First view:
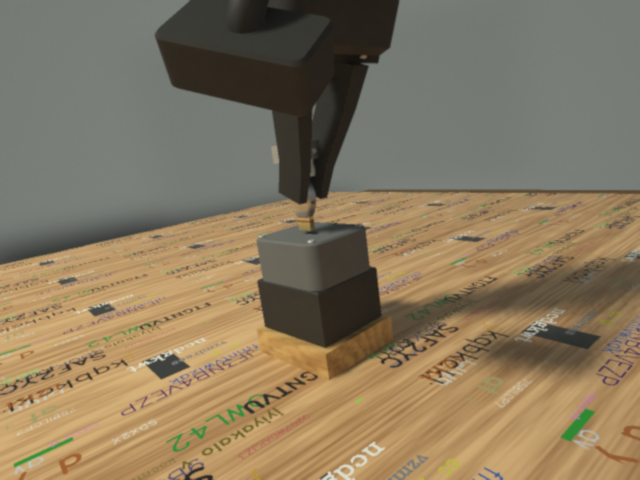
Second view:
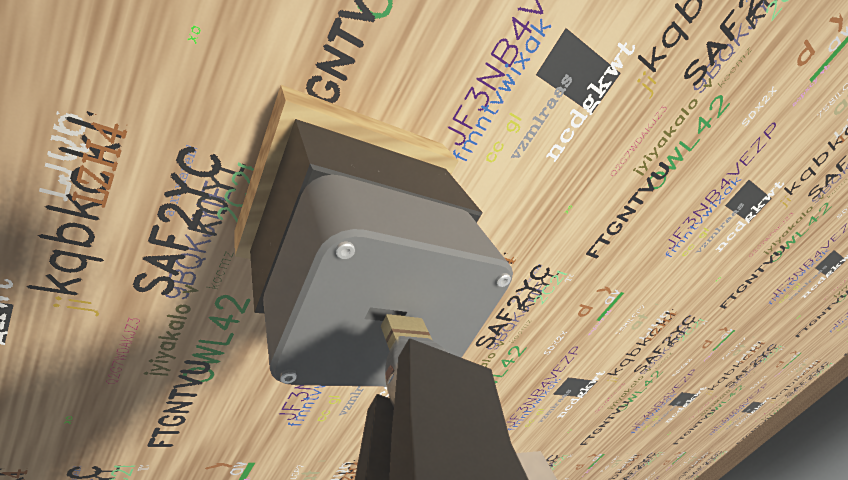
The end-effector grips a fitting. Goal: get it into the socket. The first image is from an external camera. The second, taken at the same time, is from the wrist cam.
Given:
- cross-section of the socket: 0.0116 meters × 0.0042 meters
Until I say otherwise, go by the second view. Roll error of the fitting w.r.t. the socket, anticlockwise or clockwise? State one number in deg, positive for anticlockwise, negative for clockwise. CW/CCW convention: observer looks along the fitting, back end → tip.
0
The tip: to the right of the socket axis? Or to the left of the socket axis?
right
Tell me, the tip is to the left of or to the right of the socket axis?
right
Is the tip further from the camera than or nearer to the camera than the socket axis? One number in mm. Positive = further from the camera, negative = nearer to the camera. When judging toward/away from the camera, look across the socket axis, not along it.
2
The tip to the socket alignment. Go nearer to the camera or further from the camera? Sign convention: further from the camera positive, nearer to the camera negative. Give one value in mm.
-2
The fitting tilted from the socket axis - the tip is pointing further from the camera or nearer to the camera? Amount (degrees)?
0°
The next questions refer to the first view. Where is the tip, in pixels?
[307, 229]
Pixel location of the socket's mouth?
[312, 233]
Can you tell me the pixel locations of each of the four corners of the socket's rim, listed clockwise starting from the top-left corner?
[303, 233], [308, 232], [320, 233], [315, 234]
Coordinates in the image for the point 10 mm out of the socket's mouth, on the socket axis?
[309, 218]
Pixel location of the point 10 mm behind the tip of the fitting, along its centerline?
[305, 214]
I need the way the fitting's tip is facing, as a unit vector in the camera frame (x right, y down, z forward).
[0.13, 0.97, 0.22]
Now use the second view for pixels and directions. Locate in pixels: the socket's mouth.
[386, 315]
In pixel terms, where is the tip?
[401, 321]
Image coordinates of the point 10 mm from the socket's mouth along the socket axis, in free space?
[396, 342]
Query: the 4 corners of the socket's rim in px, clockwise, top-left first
[370, 307], [407, 311], [401, 322], [364, 319]
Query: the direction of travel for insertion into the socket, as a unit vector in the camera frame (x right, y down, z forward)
[-0.34, -0.56, 0.75]
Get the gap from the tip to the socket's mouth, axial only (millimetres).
2
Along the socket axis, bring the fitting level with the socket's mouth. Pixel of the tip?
[399, 315]
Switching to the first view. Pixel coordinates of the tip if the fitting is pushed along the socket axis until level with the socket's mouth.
[307, 233]
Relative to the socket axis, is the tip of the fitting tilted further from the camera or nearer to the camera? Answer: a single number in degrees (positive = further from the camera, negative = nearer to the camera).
0
